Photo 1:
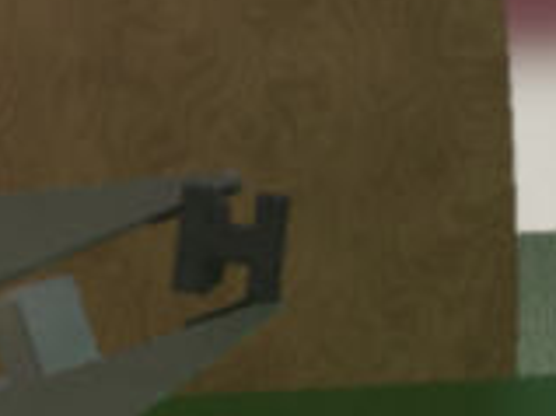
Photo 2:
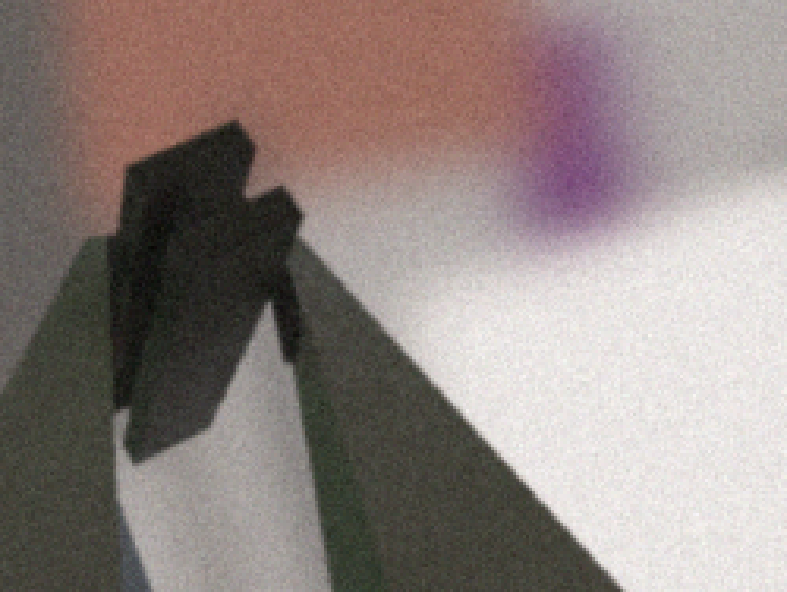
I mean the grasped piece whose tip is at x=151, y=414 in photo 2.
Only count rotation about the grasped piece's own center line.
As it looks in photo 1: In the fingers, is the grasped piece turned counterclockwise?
no
